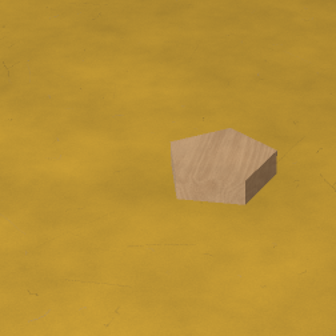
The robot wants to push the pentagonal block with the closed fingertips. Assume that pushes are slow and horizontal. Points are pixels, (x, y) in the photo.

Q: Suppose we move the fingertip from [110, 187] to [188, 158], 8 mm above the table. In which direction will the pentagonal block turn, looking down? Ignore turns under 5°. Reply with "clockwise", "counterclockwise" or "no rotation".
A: clockwise

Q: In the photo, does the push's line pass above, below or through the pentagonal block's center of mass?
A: Above it

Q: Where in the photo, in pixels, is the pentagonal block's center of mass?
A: [219, 166]

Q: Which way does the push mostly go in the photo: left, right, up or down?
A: right
